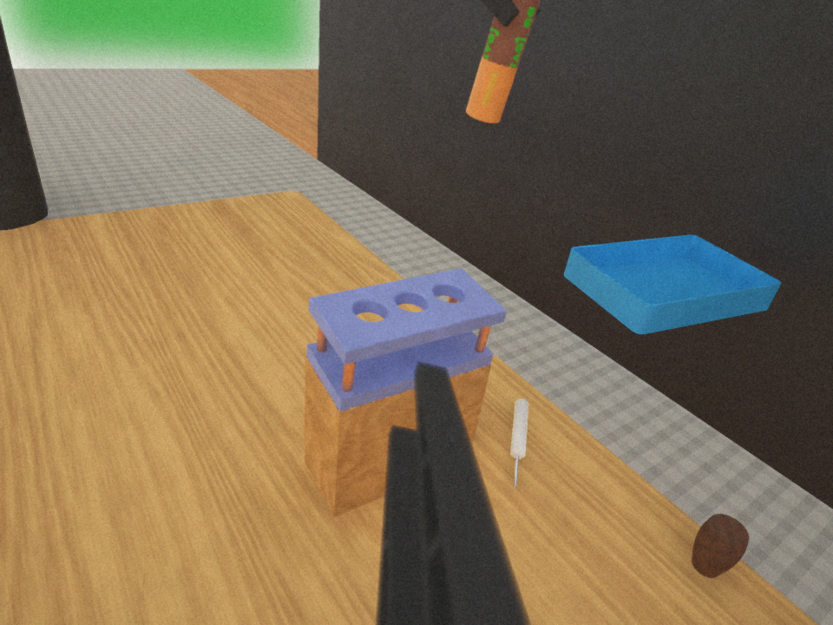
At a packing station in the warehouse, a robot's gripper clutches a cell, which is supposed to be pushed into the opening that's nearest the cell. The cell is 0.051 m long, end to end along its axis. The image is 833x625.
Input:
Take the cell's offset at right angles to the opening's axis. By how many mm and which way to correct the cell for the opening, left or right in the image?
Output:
2.8 mm right

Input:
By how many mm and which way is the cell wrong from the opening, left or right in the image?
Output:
2.8 mm left

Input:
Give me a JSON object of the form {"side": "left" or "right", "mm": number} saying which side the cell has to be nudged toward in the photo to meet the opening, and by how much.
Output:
{"side": "right", "mm": 2.8}

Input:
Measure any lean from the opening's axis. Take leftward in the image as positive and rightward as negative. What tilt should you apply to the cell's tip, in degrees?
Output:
-5°

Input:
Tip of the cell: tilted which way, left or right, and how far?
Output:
5° to the left

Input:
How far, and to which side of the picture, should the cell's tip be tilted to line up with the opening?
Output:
5° to the right

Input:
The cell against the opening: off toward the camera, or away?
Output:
away
